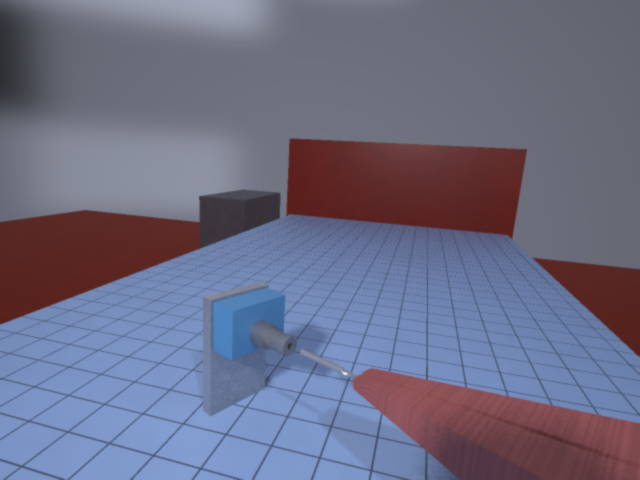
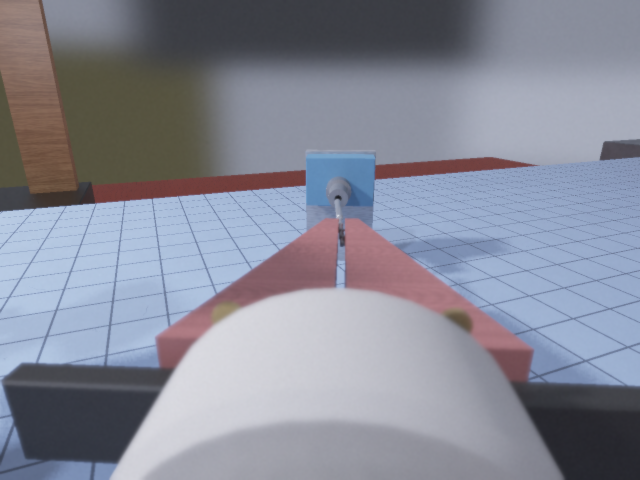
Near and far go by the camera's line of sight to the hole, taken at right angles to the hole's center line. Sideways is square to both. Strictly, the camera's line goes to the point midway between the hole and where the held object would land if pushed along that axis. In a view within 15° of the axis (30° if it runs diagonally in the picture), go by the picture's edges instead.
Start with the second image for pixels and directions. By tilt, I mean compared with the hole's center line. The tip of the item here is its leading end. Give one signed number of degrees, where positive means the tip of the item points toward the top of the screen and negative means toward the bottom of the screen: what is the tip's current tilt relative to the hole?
2

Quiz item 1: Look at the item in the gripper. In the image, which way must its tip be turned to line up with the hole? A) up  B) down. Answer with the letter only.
B

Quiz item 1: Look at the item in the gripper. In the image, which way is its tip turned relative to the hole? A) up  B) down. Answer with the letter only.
A

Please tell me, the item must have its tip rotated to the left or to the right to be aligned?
To the right.
